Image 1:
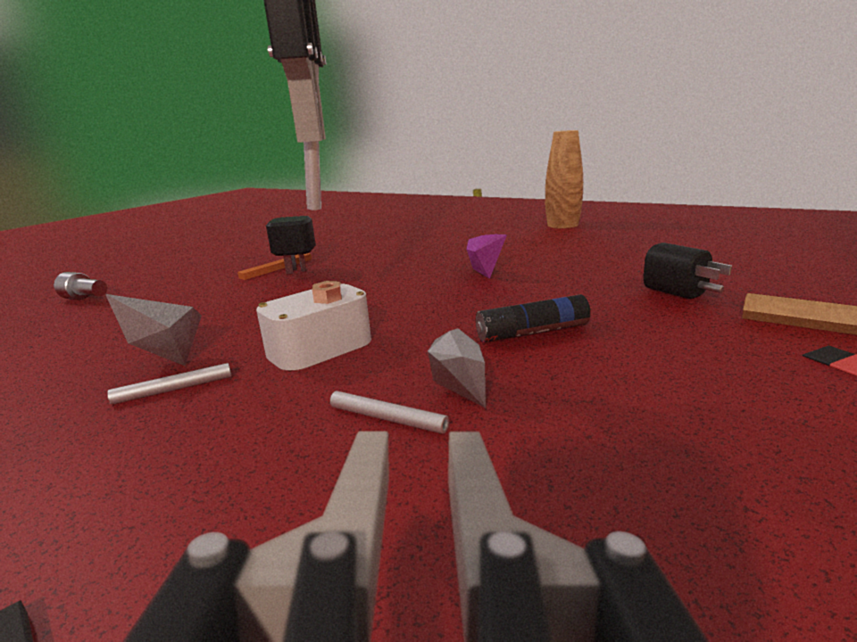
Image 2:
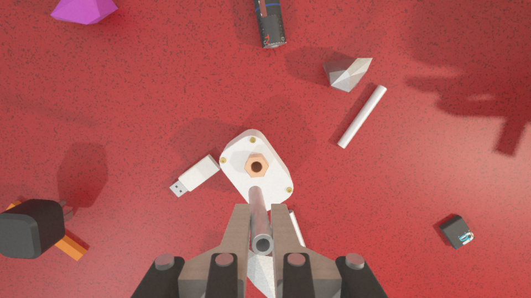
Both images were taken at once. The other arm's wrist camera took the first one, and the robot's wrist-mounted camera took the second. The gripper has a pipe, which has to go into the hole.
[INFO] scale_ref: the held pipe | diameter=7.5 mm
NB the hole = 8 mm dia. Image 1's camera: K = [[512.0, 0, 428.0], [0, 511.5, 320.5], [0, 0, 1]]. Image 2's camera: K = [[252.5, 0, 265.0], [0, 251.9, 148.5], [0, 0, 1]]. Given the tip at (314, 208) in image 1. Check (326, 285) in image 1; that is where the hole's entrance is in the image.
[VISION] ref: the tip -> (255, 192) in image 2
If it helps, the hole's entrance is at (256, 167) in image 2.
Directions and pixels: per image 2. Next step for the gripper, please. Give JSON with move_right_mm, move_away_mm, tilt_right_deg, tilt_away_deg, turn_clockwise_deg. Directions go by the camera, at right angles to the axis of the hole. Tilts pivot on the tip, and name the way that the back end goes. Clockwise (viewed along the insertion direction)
{"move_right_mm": -0.1, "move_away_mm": -0.1, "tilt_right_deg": -4, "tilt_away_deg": 7, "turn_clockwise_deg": 0}
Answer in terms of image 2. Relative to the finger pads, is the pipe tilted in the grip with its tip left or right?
left
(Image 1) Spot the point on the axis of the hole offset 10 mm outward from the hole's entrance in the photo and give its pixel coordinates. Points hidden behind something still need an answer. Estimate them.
(323, 268)
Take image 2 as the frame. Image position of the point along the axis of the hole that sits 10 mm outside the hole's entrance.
(256, 171)
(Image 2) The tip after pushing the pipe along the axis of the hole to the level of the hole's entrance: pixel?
(256, 167)
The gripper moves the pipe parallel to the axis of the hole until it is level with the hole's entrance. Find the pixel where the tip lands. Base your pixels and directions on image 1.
(325, 285)
